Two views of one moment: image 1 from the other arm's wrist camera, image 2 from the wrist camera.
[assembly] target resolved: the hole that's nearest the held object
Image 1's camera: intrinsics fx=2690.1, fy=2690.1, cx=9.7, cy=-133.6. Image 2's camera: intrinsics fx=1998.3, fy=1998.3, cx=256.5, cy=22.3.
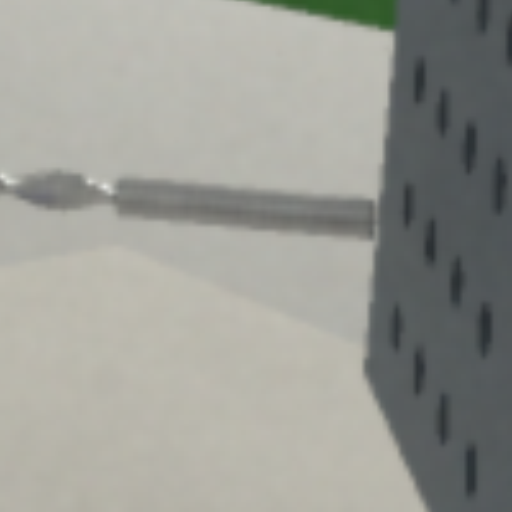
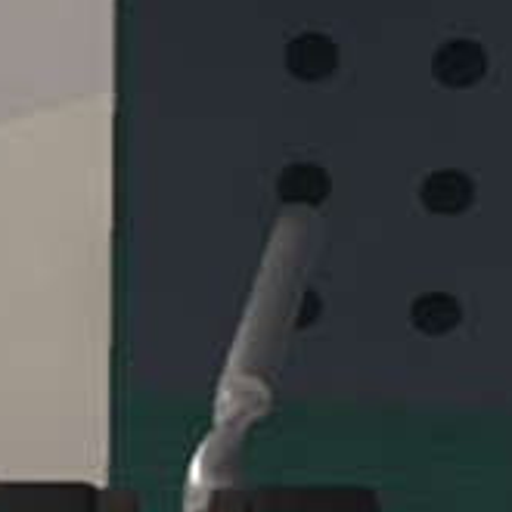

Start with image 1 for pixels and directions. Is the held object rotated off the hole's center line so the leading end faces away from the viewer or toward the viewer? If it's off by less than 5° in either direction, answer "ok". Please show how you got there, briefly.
If it were straight, the held object would be seen about 80° from end-on
It's seen about 90° from end-on
Its rear end leans 90 - 80 = 10° away from the viewer, so its leading end points toward the viewer
Answer: toward

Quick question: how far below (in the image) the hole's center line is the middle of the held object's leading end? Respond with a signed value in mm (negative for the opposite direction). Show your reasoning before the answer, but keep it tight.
Leading end at [375, 220], hole at [407, 205]
Gap along the axis ≈ 2.8 mm
Pushed straight in, it lands at [406, 221]
Its miss has a component of 16.8 px toward the bottom of the picture
Scale that way ≈ 11.19 px/mm
Offset = 16.8 / 11.19 = 1.5 mm
Answer: 1.5

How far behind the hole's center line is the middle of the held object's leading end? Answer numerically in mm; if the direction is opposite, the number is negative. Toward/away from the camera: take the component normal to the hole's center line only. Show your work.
Image 1: leading end at [375, 220], hole at [407, 205]
Image 2: leading end at [301, 221], hole at [303, 186]
Let g be the gap along the axis, d the offset away from image 1's camera, and s the offset downward in image 1
s ≈ 1.5 mm
In image 1 it looks 2.9 mm out along the axis: 0.98 g + 0.19 d = 2.9
In image 2 it looks -0.2 mm across the axis (right is positive): -0.98 d + 0.21 s = -0.2
Solving: g = 2.9 mm, d = 0.5 mm
Answer: 0.5
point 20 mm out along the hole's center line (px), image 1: [186, 192]
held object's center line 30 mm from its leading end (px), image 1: [45, 189]
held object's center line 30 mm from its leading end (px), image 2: [223, 459]
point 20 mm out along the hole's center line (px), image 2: [305, 329]
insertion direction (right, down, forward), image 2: [0.01, -0.43, 0.90]
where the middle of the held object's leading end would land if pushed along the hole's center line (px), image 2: [301, 203]
